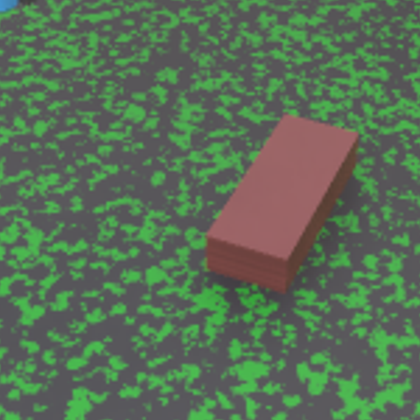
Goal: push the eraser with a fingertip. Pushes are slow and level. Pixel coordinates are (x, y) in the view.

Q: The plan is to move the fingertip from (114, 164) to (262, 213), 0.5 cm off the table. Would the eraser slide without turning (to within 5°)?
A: No.
